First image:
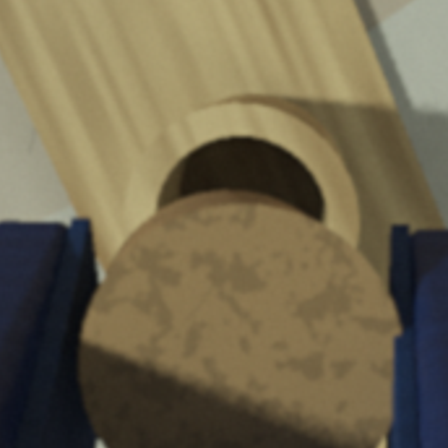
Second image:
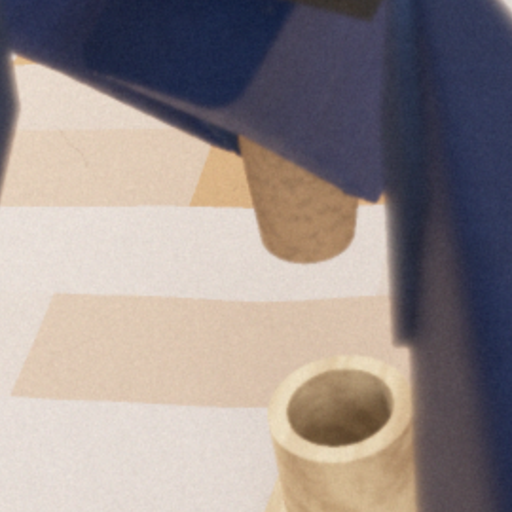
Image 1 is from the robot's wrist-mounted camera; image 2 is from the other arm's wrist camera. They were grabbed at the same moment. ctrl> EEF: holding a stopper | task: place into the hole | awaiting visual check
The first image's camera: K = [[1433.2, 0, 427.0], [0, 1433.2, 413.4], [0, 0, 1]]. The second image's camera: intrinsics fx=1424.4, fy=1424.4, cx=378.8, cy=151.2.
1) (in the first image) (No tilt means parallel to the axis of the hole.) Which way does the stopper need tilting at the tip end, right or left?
Right
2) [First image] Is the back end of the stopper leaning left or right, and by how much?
Right, 6°
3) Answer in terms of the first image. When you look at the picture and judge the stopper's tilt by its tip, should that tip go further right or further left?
The tip should go further right.
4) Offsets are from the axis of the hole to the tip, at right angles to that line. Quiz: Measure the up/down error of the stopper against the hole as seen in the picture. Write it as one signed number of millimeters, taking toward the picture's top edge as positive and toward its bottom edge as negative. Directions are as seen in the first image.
-1.0 mm
